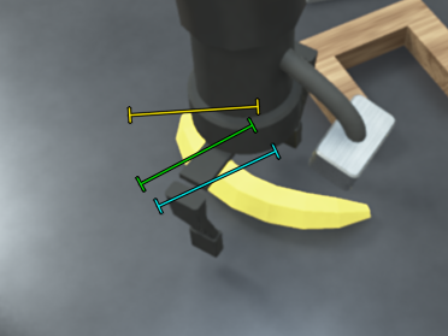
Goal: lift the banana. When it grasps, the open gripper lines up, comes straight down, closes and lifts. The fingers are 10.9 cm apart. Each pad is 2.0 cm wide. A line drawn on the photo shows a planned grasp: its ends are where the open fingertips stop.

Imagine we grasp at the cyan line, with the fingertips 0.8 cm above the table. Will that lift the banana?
Yes
